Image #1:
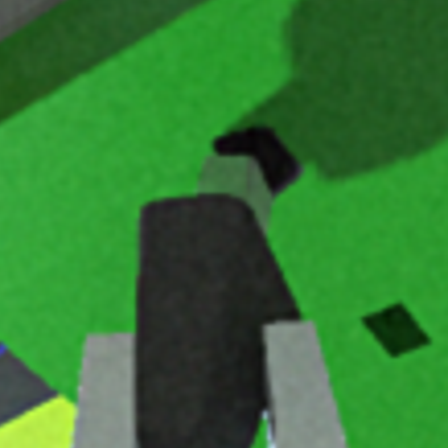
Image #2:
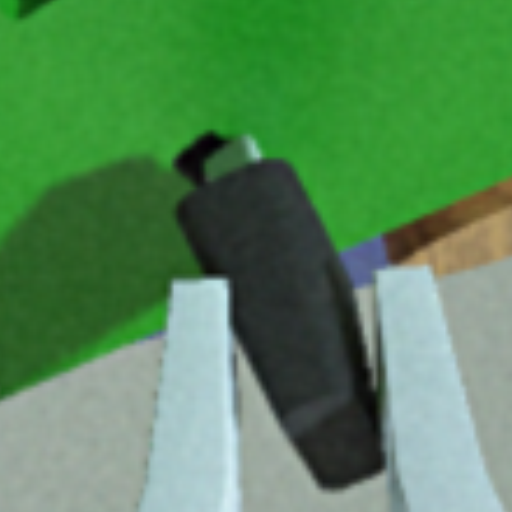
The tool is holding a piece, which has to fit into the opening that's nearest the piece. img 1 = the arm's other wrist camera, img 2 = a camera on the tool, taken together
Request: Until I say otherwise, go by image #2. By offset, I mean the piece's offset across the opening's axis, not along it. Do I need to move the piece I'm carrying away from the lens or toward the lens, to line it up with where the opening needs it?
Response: I need to move it away from the lens.
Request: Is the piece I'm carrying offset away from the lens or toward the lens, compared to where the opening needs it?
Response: It's offset toward the lens.
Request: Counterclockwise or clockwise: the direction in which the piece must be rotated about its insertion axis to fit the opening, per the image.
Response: counterclockwise
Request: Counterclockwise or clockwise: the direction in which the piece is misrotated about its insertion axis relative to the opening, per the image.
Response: clockwise
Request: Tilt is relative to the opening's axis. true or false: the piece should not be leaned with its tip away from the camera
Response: true
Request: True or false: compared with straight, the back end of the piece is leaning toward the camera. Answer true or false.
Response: true
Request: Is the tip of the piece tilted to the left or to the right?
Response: The tip is tilted to the left.
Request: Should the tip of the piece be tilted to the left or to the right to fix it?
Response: The tip should be tilted to the right.
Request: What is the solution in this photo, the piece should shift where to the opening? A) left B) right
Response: A
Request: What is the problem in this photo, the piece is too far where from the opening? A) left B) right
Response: B
